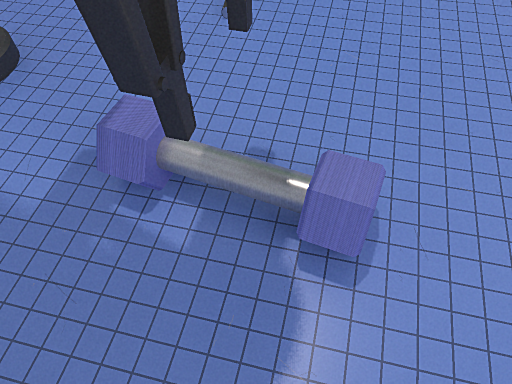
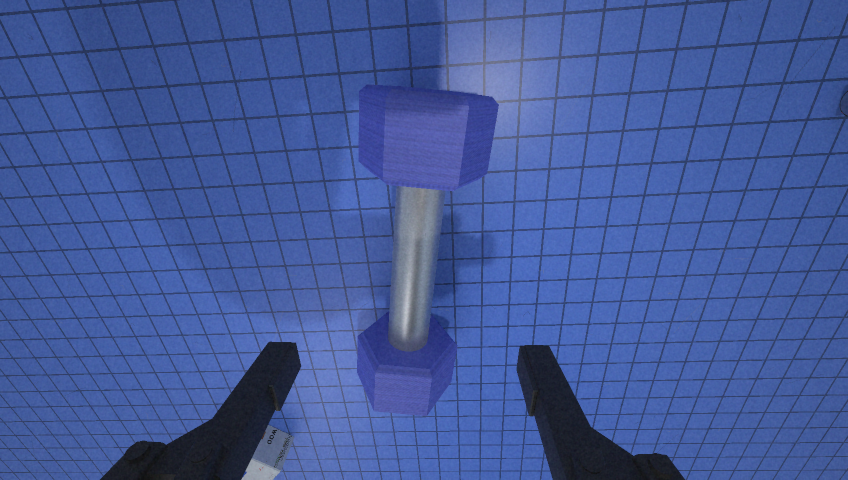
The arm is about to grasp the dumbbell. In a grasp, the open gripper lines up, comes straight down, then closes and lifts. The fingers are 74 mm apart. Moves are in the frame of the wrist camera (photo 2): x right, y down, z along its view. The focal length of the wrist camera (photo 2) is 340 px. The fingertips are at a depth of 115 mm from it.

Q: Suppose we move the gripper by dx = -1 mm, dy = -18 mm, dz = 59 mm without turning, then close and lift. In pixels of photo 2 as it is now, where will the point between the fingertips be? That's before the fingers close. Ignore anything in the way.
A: [410, 280]

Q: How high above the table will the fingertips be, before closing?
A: 38 mm

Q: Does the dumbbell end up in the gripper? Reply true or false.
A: false

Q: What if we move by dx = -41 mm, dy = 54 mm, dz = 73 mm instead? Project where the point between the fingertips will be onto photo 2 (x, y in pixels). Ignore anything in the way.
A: [338, 408]

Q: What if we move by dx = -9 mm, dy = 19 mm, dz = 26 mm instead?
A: [388, 380]

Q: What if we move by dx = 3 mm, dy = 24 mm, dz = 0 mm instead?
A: [417, 425]

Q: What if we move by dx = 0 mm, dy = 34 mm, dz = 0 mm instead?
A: [407, 456]

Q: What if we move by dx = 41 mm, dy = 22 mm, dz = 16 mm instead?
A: [514, 397]

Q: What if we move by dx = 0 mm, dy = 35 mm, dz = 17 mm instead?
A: [409, 432]

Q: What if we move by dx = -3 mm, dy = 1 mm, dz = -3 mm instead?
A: [399, 362]
